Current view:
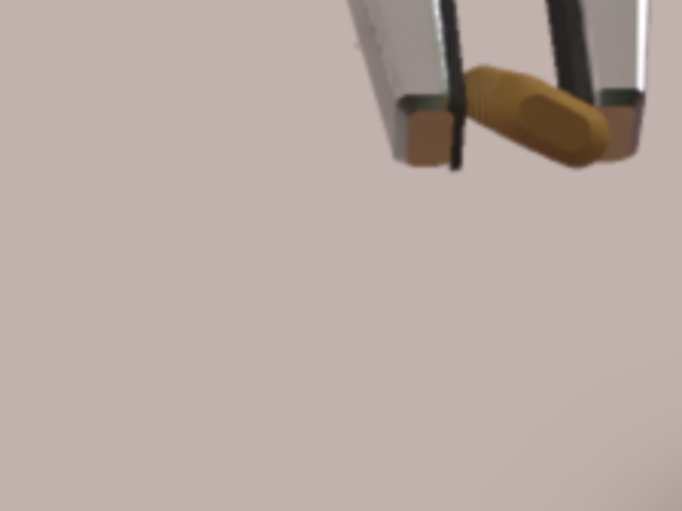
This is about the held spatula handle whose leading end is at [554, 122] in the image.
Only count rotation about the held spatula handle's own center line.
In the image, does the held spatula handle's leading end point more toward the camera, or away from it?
Toward

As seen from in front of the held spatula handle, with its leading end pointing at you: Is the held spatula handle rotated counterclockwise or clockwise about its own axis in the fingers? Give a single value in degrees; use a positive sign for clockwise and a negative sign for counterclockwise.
30

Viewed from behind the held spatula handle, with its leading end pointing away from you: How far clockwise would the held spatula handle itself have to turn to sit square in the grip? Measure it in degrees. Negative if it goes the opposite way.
30

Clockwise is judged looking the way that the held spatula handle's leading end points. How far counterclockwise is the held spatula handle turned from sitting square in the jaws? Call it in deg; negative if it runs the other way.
30
